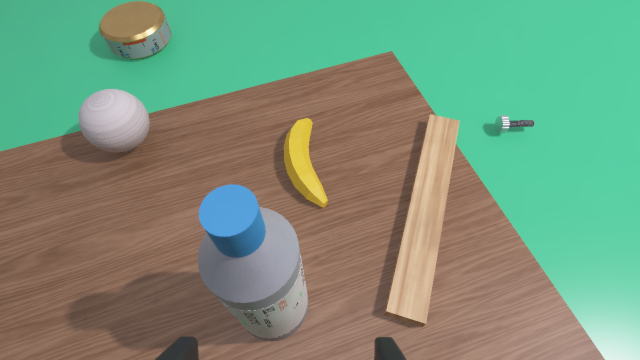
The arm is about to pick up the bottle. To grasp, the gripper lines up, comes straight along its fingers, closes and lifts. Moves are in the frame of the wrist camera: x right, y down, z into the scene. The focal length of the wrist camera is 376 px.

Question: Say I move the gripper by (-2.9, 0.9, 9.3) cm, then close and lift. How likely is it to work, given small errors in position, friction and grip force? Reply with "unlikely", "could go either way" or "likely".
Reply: could go either way

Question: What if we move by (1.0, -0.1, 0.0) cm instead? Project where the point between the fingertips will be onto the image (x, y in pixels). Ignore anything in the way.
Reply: (314, 349)

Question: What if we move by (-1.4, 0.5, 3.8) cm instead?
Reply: (262, 325)
